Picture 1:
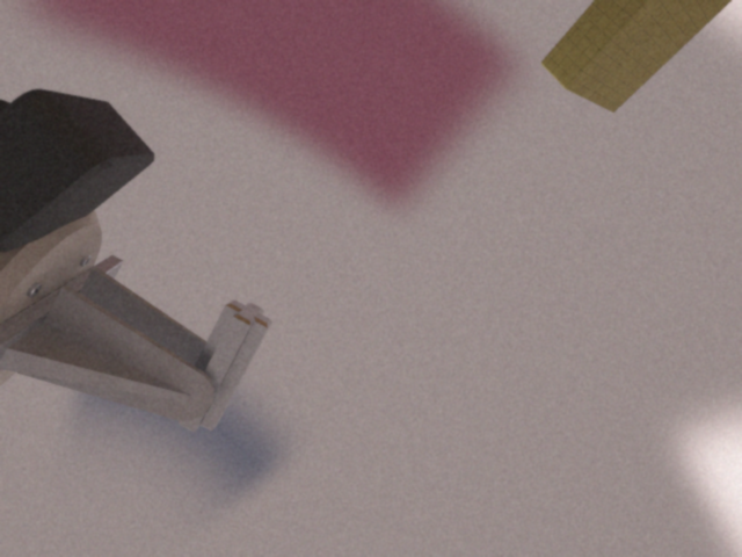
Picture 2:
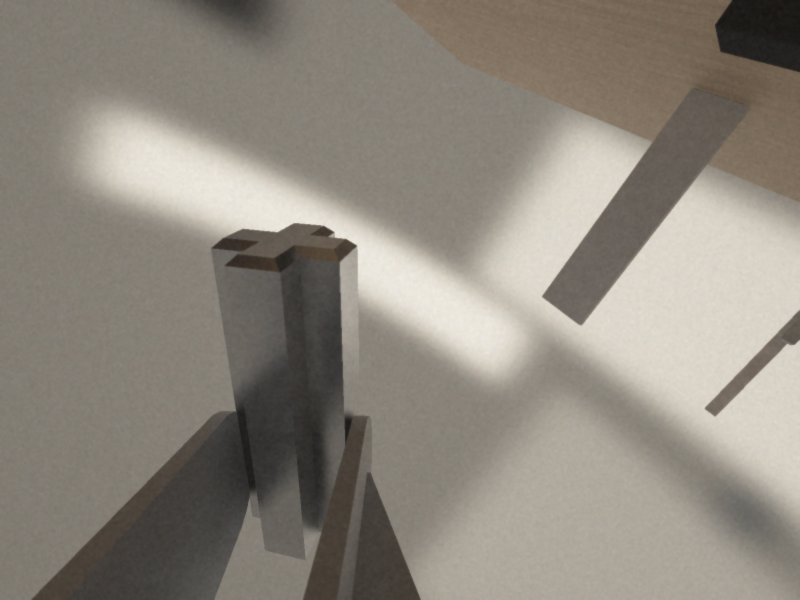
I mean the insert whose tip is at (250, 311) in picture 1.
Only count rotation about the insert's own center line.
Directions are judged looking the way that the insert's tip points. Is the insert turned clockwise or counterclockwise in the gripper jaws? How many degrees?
Counterclockwise, 11°
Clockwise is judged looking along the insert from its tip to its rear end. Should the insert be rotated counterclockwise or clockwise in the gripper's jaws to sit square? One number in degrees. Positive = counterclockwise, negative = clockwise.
11
